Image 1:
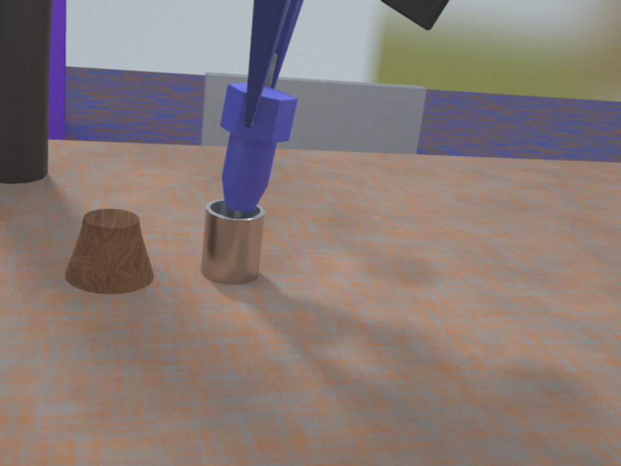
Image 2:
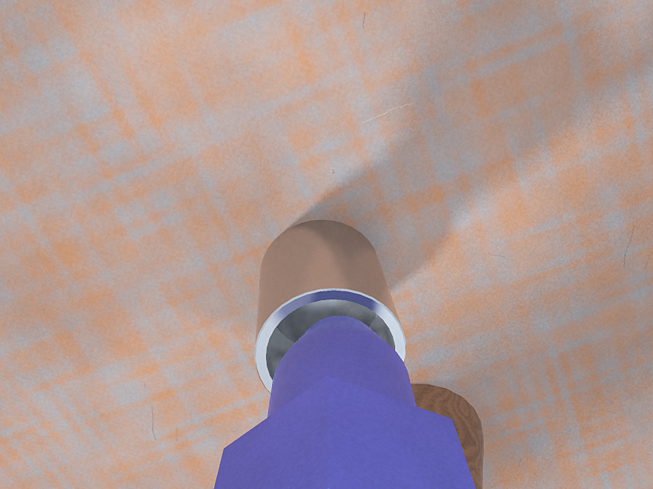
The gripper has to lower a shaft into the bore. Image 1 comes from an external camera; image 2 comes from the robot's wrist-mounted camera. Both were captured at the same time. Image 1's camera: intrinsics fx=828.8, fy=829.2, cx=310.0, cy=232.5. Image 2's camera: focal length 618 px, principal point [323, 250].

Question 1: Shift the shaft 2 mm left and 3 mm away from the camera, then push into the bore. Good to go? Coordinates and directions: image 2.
Not yet. Swing the shaft's back end 3 degrees right and 6 degrees away from the camera, pivoting on its tip. Then make that move, and push it straight in.
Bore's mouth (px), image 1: [235, 208]
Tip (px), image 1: [239, 206]
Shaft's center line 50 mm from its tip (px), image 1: [254, 131]
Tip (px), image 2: [339, 351]
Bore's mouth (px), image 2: [331, 356]
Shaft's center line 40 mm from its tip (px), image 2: [344, 454]
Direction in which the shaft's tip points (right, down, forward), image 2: [0.00, -0.32, 0.95]
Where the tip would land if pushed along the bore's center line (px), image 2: [338, 346]
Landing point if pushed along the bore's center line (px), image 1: [239, 210]
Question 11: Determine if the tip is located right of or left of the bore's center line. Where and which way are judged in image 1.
Right
